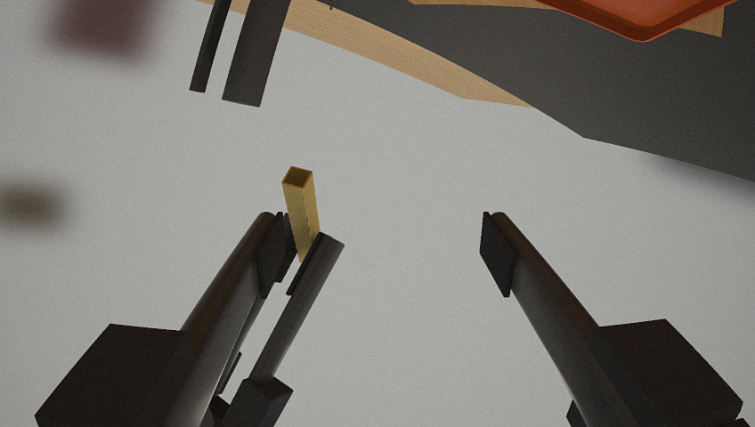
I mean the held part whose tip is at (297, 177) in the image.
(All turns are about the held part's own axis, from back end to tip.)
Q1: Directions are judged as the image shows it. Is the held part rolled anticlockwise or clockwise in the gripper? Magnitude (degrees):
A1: anticlockwise, 14.2 deg

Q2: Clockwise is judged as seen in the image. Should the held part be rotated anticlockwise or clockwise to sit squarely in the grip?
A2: clockwise

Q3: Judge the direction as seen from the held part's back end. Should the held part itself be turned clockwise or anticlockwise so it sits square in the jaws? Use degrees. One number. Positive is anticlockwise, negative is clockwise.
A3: 14.2

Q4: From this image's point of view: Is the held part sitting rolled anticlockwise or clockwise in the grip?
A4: anticlockwise

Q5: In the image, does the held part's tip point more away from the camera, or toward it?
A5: toward
